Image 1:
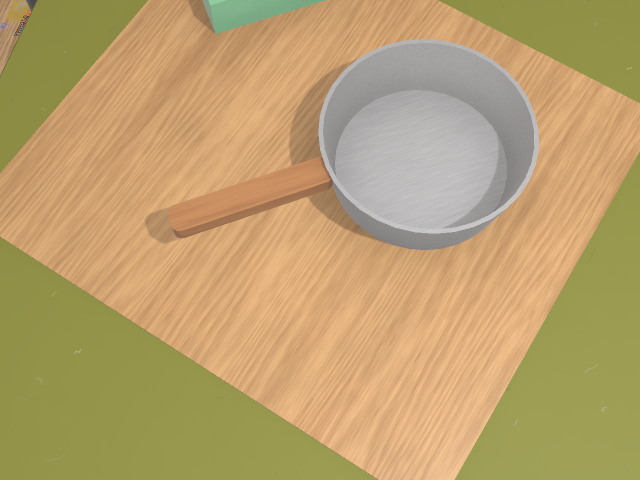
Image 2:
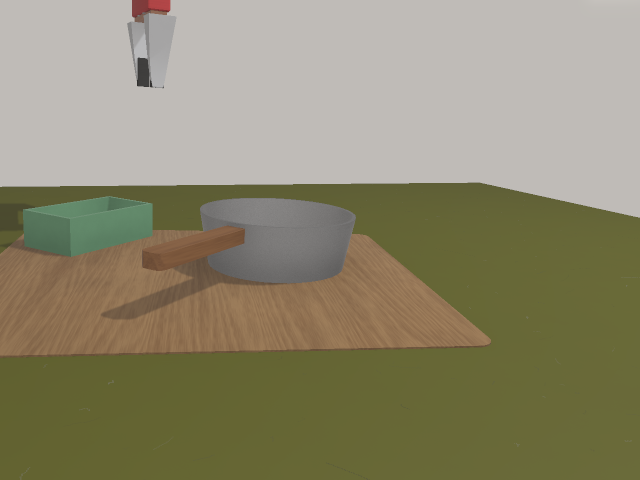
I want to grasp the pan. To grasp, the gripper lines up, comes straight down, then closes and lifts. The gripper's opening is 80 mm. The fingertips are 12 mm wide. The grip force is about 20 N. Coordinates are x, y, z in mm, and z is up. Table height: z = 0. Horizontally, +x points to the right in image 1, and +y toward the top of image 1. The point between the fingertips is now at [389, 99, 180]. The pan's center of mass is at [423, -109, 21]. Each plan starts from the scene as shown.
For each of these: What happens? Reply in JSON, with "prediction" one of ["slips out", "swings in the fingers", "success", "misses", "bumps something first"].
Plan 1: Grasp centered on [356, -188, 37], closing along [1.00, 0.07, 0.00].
{"prediction": "bumps something first"}
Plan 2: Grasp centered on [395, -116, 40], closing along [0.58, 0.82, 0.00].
{"prediction": "bumps something first"}
